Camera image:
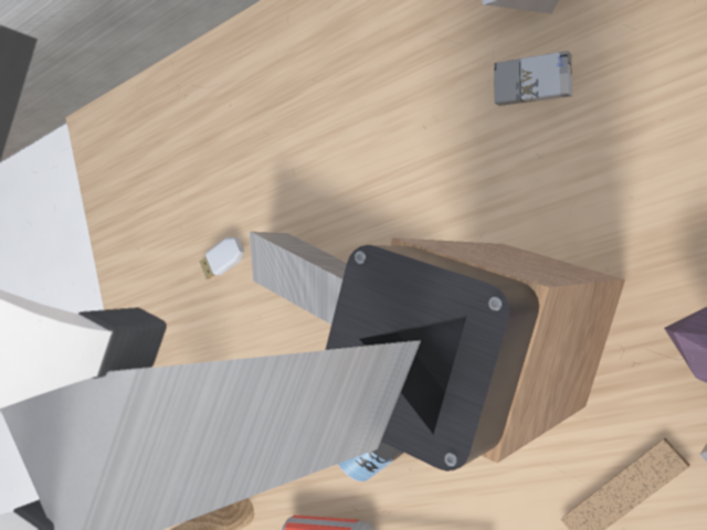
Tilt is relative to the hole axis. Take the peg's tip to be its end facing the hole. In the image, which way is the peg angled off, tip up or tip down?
Tip down
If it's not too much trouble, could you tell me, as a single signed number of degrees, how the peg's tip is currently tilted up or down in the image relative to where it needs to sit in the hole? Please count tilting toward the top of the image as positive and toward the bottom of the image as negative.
-2.0°
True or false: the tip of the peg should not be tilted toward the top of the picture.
False
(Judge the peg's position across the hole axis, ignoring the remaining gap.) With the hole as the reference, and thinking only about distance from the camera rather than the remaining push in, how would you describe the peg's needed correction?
Closer to the camera
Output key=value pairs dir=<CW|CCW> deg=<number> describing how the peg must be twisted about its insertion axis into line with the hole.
dir=CCW deg=5.3
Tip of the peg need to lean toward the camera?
Yes
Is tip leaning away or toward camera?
away
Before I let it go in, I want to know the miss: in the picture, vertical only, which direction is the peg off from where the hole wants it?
Down
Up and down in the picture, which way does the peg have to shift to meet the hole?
Up
